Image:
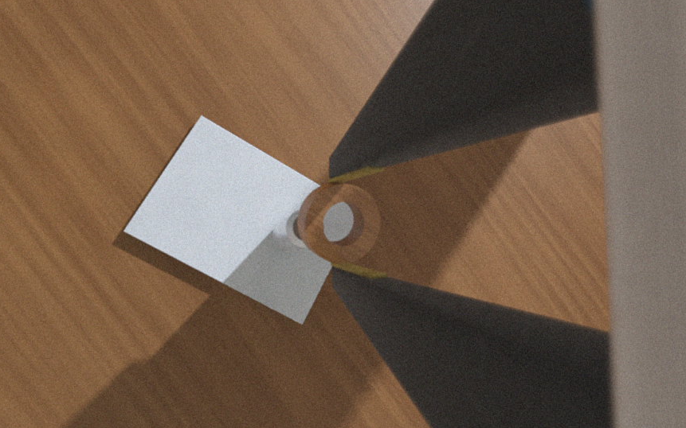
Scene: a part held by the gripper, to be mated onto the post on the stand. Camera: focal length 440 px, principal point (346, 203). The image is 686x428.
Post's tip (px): (306, 227)
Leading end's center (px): (334, 220)
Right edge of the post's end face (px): (319, 227)
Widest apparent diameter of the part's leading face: 76 px
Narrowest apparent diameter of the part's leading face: 70 px
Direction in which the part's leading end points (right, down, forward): [-0.37, -0.08, 0.93]
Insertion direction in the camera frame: [-0.28, 0.15, 0.95]
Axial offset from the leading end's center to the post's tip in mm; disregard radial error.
Unclear from nearly end-on: roughly 0 to 5 mm. A side view would help.
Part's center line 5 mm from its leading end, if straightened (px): (337, 218)
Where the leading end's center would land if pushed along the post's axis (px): (331, 221)
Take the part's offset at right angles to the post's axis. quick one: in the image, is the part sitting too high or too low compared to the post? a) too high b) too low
a
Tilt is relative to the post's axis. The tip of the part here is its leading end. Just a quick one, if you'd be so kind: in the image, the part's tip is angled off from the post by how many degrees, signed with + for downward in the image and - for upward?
-13°
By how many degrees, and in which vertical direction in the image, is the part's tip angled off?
13° up
